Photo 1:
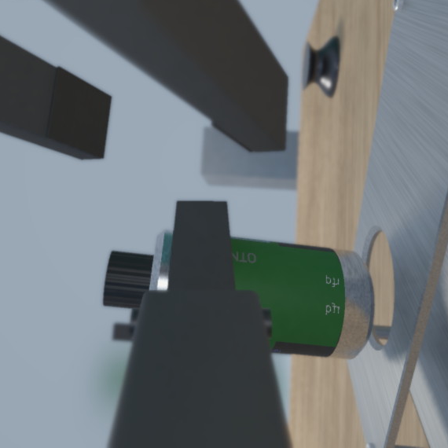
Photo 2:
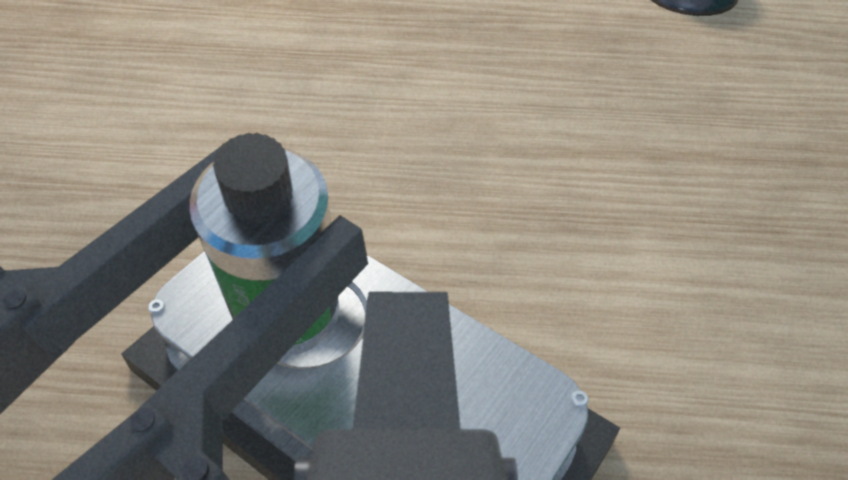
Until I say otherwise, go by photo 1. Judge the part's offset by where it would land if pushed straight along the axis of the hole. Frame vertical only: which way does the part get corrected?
Toward the top
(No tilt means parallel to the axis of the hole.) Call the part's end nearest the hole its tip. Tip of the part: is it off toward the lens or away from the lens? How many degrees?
Away from the lens, 10°
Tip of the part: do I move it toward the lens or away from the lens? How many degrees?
Toward the lens, 10°
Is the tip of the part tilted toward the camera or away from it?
away
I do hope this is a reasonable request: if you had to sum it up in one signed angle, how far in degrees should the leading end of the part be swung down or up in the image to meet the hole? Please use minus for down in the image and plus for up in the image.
+2°
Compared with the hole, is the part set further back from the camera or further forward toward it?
Further forward
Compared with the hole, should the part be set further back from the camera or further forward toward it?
Further back
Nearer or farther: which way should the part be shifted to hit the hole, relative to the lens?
Farther
